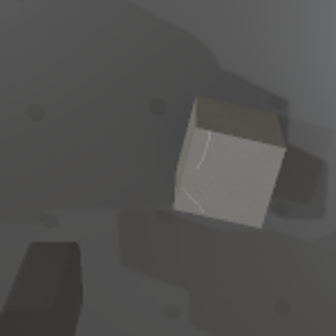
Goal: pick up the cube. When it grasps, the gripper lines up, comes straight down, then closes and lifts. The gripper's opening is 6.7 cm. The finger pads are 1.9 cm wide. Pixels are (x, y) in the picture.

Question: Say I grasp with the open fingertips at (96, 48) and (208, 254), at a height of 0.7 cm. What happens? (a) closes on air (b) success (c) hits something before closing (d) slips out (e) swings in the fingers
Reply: d
